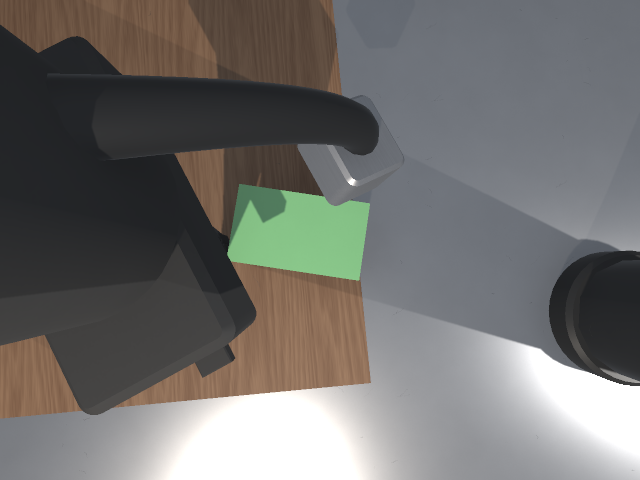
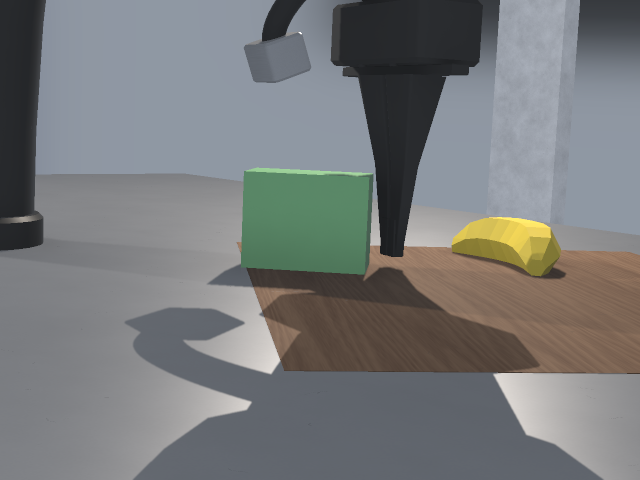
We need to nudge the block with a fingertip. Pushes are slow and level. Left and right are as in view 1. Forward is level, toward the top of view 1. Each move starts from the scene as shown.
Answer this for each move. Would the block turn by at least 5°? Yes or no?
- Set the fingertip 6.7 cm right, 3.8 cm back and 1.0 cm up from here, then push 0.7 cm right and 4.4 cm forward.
Yes
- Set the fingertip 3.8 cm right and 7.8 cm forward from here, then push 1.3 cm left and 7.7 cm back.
Yes
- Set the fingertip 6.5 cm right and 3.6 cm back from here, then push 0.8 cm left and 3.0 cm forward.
No
